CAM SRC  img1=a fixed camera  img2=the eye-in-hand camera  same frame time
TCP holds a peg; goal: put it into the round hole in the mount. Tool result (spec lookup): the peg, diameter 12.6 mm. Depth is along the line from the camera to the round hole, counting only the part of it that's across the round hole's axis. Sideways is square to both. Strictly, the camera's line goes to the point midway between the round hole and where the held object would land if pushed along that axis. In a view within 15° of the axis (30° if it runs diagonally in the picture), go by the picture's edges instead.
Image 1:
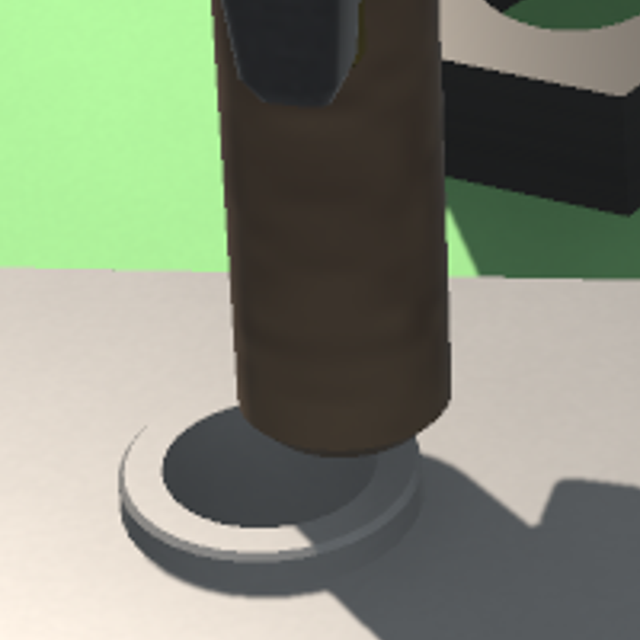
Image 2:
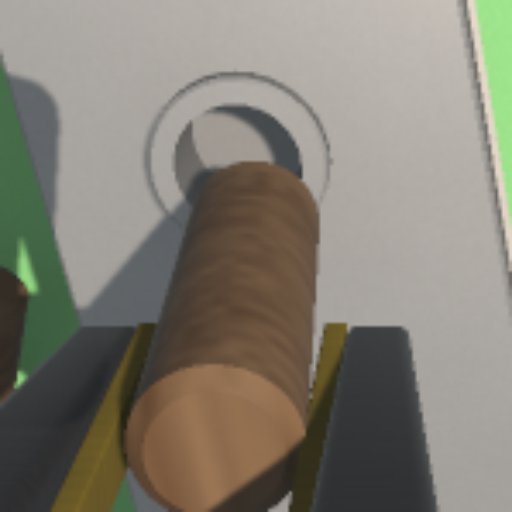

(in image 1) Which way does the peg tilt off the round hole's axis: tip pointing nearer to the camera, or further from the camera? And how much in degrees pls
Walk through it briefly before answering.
If it were straight, the peg would be seen about 55° from end-on
It's seen about 58° from end-on
Its tail end leans 58 - 55 = 3° further from the camera, so its tip points nearer to the camera
Answer: nearer, 3°
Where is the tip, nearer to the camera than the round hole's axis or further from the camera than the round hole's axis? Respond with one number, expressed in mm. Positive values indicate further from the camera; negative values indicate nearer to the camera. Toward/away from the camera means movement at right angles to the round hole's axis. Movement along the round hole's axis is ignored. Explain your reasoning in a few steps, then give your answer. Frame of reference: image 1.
Image 1: tip at (345, 413), round hole at (269, 463)
Image 2: tip at (256, 217), round hole at (237, 167)
Let g be the gap along the axis, d the offset away from image 1's camera, and s the offset to the right in image 1
s ≈ 4.7 mm
In image 1 it looks 2.6 mm out along the axis: 0.81 g + 0.59 d - 0.01 s = 2.6
In image 2 it looks 3.8 mm out along the axis: 0.33 g - 0.66 d + 0.67 s = 3.8
Solving: g = 2.9 mm, d = 0.5 mm
Answer: 0.5
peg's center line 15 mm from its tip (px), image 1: (334, 188)
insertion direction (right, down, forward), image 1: [0.06, 0.84, 0.54]
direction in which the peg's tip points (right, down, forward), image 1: [0.05, 0.87, 0.49]
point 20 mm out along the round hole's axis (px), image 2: (207, 237)
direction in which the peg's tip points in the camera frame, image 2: [-0.06, -0.41, 0.91]
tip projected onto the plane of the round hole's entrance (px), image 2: (259, 208)
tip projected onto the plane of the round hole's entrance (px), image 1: (348, 452)
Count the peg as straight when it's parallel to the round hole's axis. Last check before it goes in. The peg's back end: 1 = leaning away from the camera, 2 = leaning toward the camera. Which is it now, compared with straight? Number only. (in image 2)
2
